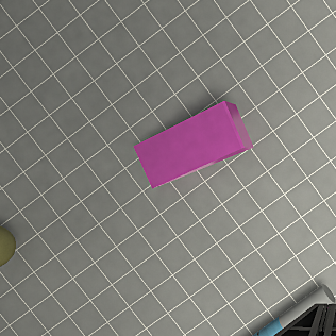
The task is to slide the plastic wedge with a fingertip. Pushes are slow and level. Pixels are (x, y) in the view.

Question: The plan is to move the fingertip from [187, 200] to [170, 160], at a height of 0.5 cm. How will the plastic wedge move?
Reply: It slides, and turns clockwise by about 25° (seen from above).

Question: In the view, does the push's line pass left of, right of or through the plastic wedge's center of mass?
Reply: Left of it

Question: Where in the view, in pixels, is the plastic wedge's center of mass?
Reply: [203, 141]

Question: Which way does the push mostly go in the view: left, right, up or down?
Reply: up
